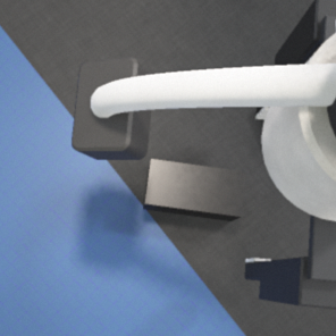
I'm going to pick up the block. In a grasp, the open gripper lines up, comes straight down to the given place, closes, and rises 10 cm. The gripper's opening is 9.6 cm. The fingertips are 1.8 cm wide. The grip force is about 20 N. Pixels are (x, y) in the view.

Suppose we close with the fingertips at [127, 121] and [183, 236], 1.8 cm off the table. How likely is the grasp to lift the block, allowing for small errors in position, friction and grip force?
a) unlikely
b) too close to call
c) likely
b
